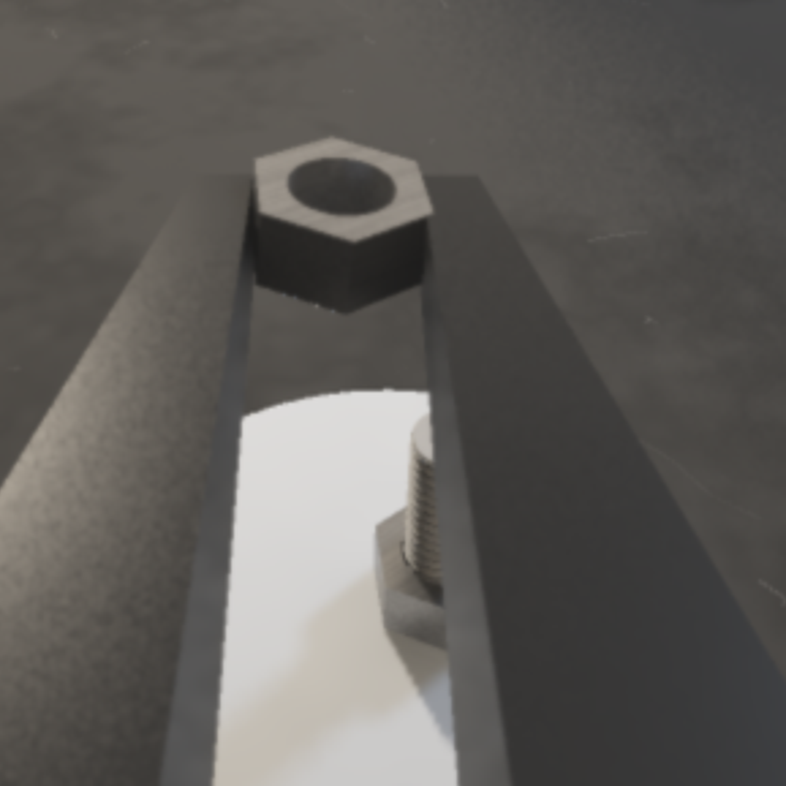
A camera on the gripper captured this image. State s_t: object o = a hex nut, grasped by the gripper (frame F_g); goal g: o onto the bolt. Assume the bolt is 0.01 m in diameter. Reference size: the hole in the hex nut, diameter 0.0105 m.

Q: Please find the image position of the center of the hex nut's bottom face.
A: (334, 258)

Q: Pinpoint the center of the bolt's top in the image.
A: (452, 436)

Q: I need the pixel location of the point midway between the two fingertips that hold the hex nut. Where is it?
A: (337, 206)

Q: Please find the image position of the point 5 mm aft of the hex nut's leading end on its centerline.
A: (338, 216)

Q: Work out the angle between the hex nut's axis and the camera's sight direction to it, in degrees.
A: 55

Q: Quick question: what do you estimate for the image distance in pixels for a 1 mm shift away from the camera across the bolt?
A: 6.5

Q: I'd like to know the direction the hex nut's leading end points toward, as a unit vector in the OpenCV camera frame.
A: [-0.10, 0.85, 0.51]

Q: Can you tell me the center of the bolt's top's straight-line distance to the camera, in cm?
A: 13.6 cm

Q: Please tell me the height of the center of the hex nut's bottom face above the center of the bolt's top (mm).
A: 29

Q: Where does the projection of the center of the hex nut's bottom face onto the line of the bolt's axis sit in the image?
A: (470, 236)

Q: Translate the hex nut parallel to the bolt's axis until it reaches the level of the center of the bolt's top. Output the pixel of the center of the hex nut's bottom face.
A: (333, 460)

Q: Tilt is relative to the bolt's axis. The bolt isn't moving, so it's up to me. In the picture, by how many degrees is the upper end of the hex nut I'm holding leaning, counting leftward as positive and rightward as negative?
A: -4°

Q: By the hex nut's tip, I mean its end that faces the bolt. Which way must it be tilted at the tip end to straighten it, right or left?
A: right

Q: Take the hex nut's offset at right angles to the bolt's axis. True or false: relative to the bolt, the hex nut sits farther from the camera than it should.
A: False

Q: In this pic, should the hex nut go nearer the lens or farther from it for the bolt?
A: Farther
